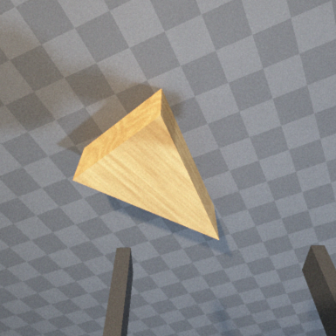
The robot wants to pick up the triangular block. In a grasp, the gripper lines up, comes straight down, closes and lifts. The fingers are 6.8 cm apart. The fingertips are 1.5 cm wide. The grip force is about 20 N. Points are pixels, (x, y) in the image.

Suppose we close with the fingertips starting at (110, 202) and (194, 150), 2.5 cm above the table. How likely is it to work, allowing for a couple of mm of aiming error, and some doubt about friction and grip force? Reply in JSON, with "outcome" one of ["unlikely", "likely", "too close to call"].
{"outcome": "likely"}
